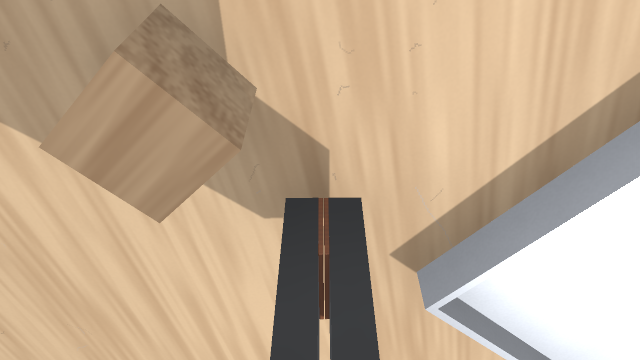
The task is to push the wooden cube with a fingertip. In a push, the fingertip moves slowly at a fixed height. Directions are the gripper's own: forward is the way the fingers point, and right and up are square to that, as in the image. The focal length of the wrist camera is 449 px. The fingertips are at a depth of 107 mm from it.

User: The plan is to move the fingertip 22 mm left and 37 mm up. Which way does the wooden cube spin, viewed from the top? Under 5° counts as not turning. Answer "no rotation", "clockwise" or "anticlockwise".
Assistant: anticlockwise

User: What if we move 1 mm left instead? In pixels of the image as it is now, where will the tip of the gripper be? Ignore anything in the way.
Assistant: [320, 231]

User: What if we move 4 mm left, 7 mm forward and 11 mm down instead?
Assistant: [308, 242]
